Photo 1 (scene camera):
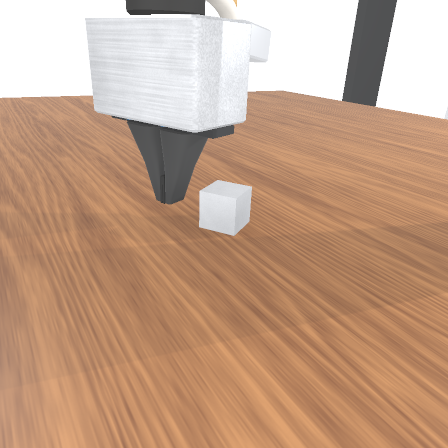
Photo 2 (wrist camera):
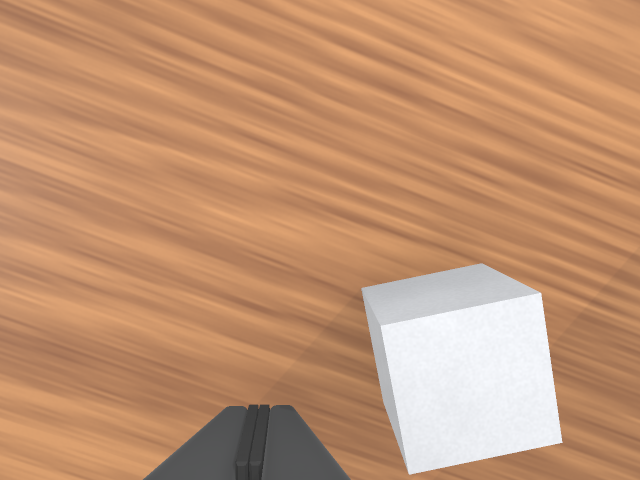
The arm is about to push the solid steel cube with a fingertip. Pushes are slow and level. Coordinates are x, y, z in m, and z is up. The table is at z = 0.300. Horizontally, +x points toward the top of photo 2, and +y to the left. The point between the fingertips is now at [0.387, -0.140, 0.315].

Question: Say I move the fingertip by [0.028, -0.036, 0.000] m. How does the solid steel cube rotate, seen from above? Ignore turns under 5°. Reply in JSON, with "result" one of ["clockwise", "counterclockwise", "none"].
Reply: {"result": "clockwise"}
